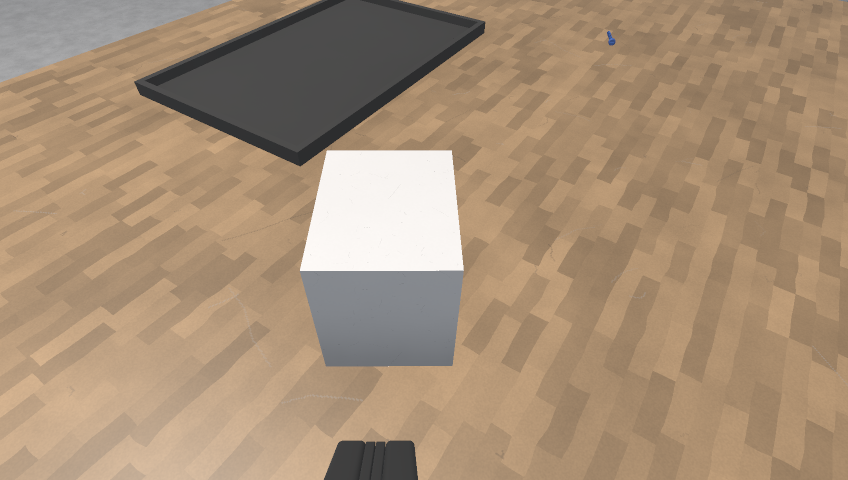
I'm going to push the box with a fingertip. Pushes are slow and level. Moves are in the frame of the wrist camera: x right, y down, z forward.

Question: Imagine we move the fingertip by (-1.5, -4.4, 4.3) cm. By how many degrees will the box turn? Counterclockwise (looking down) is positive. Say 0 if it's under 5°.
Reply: -8
